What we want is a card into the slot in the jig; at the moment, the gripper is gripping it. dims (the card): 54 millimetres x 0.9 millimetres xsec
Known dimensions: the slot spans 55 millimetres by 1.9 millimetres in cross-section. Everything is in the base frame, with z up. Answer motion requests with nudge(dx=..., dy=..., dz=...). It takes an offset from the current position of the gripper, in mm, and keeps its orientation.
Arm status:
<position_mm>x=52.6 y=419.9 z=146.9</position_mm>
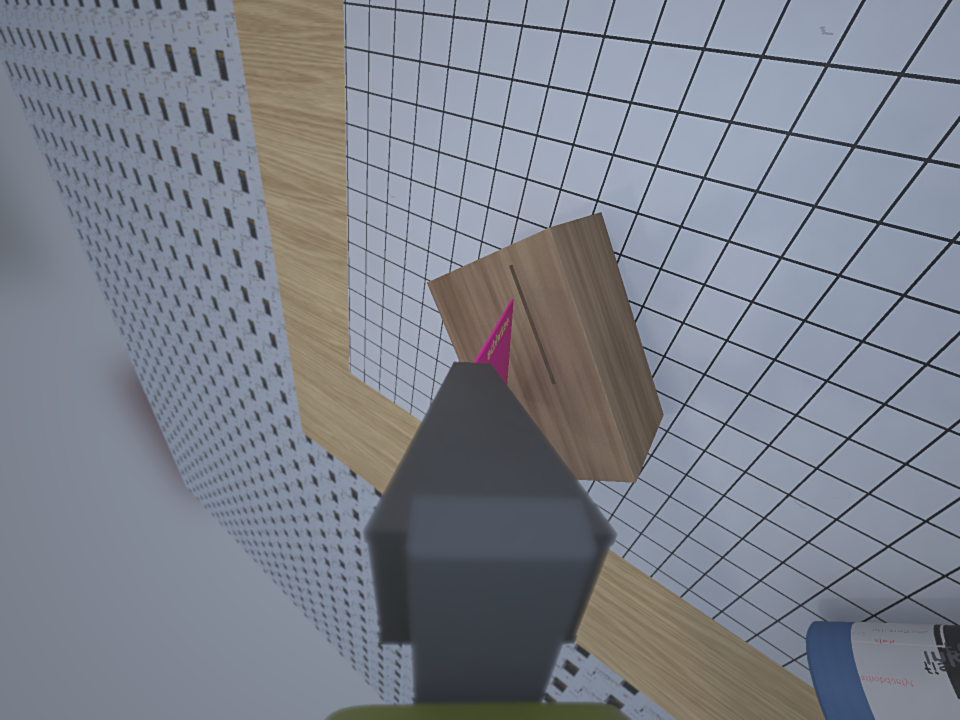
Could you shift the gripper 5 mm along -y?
nudge(dx=0.0, dy=-5.0, dz=0.0)
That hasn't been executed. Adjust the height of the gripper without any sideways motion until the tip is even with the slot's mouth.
nudge(dx=0.0, dy=0.0, dz=-7.3)
